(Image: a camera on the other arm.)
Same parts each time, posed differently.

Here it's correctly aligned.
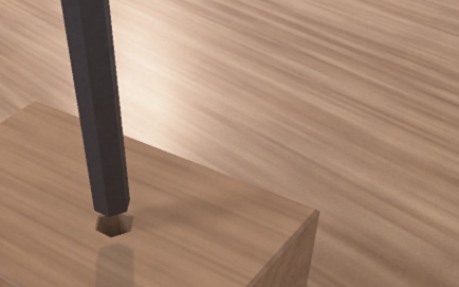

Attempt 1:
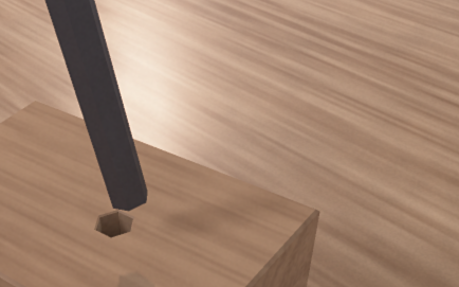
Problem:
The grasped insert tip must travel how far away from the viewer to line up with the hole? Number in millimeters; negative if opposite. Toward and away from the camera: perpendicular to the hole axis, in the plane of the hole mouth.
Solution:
+4
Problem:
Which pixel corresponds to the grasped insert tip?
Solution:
[130, 199]
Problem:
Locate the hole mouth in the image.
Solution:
[114, 223]
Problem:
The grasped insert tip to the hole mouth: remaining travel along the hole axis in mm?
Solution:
9 mm

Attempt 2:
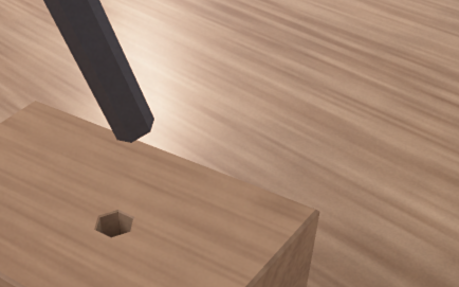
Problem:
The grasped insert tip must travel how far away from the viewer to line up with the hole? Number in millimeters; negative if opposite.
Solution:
+2
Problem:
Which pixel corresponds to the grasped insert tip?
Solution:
[135, 129]
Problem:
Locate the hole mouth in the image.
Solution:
[114, 223]
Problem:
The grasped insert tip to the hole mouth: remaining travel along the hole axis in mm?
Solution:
25 mm

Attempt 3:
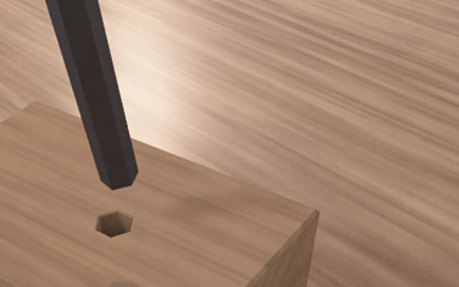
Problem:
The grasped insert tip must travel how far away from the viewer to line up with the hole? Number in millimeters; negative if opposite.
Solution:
-2
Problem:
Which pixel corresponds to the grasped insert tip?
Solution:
[119, 176]
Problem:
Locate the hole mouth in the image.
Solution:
[114, 223]
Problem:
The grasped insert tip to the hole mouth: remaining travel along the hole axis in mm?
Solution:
12 mm

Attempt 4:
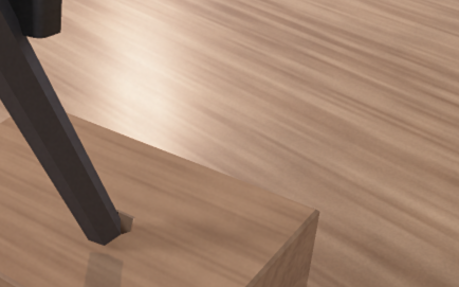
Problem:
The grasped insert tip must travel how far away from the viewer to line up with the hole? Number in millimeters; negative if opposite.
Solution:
+6
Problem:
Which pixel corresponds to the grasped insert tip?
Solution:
[104, 229]
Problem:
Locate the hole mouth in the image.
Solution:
[114, 223]
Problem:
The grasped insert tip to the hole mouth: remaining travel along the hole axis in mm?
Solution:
3 mm

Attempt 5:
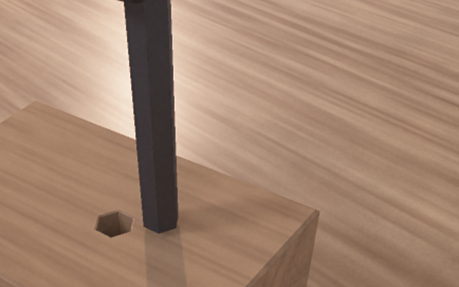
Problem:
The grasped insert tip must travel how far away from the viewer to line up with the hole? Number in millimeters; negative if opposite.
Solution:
+2
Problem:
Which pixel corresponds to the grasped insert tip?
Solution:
[161, 221]
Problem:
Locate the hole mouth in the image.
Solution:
[114, 223]
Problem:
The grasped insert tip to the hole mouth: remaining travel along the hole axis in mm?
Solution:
1 mm

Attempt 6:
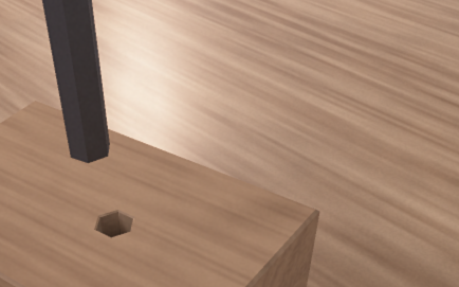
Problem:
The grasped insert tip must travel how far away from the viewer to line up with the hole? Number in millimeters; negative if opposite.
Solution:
+5
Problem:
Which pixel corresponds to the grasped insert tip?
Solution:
[90, 150]
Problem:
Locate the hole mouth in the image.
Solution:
[114, 223]
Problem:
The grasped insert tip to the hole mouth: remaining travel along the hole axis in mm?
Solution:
24 mm

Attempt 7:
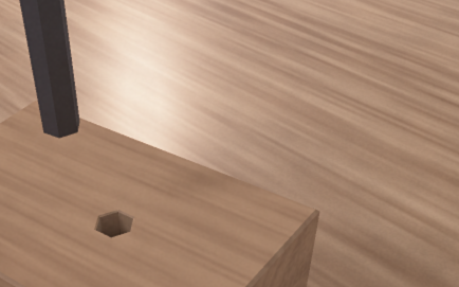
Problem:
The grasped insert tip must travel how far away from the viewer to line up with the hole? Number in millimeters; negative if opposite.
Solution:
-11
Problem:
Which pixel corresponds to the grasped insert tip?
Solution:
[61, 126]
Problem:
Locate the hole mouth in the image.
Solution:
[114, 223]
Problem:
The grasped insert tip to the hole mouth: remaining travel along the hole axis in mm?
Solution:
21 mm
